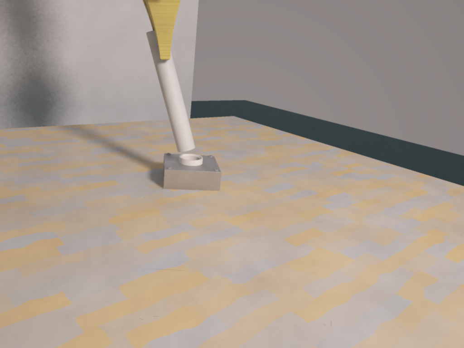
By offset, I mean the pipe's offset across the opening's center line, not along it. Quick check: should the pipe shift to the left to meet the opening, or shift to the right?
It should shift to the right.
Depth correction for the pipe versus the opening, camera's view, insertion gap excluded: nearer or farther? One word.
farther
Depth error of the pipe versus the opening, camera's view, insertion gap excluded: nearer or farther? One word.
nearer
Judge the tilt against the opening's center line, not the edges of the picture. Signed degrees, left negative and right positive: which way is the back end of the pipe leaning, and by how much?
-18°
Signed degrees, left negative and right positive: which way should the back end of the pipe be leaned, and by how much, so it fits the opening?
+18°
